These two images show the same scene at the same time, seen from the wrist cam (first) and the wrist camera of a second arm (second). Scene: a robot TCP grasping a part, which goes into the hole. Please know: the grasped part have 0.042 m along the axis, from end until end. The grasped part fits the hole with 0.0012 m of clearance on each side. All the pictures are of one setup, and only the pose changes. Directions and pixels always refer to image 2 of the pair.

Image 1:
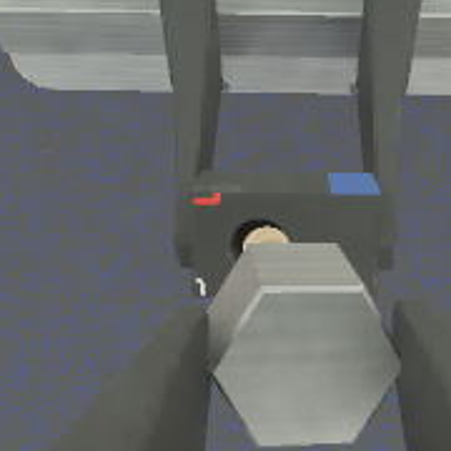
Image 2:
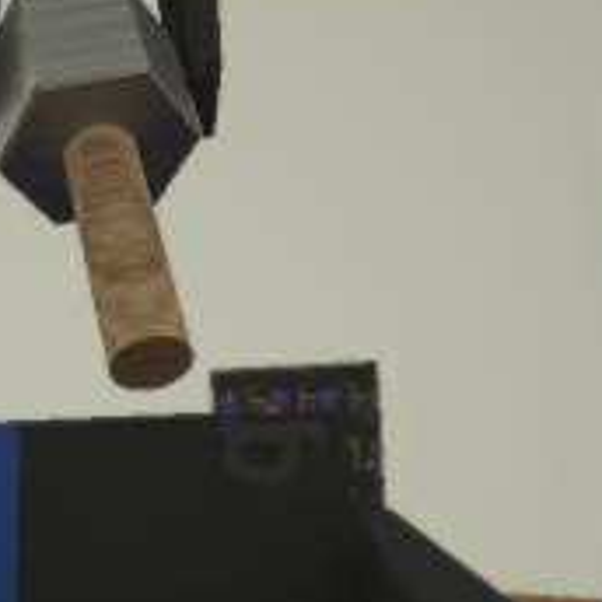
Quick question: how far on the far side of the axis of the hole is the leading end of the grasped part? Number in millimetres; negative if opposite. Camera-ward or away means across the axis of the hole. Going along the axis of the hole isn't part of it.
-2.4
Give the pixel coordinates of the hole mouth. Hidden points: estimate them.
(174, 471)

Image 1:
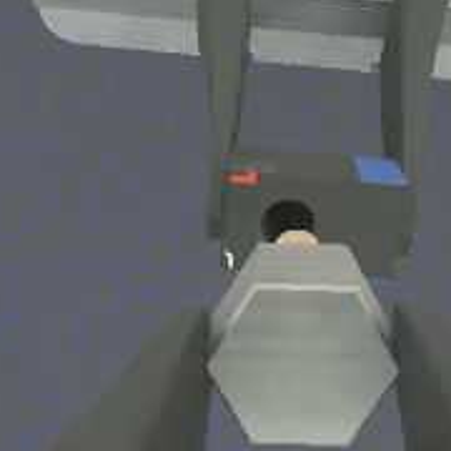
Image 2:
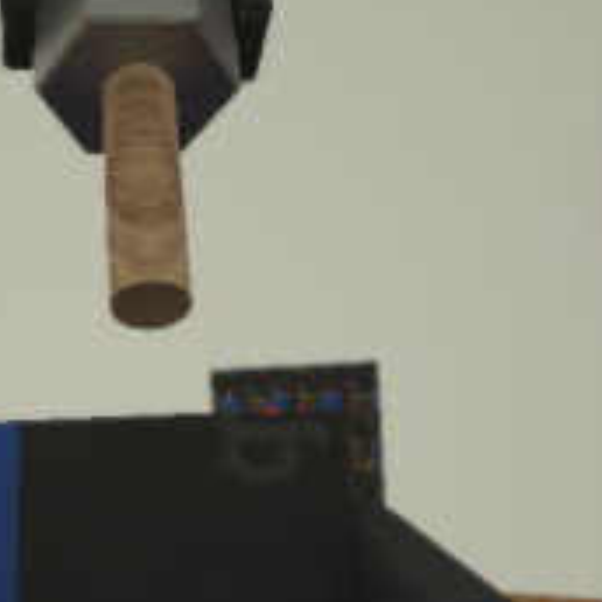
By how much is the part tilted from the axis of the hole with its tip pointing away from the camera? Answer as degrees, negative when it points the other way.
5
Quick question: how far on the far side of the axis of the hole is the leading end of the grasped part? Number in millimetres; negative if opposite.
-1.6
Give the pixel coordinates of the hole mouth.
(174, 471)

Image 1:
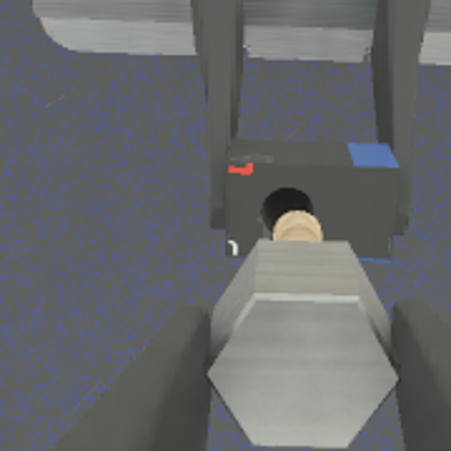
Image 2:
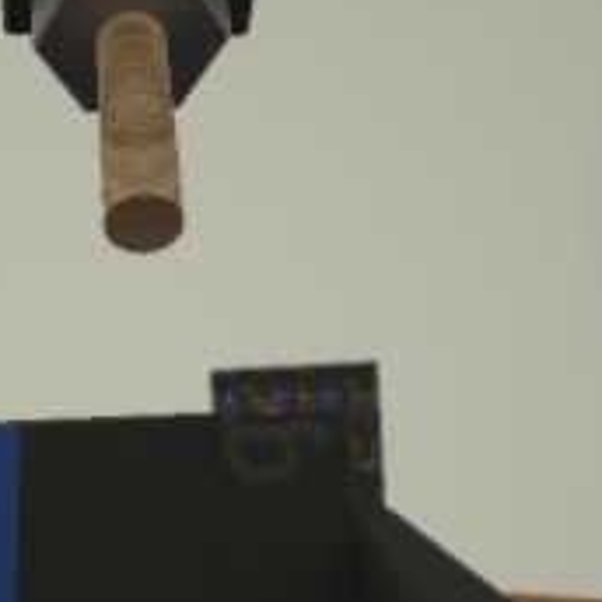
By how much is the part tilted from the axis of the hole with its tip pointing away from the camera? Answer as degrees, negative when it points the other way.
0
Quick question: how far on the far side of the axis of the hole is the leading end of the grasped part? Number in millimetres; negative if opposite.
-4.5
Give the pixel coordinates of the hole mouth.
(174, 471)

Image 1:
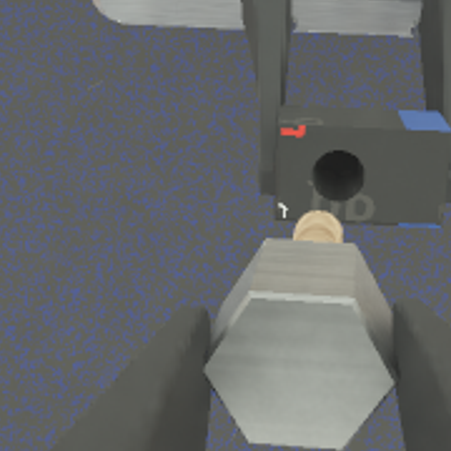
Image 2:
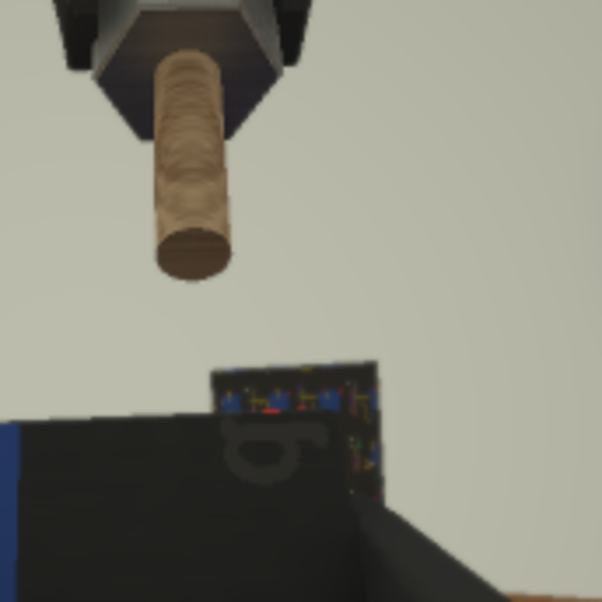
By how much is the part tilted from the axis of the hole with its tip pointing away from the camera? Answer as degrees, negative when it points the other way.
-1
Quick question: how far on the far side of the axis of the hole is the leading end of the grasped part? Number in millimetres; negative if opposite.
2.2
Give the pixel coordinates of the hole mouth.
(174, 471)
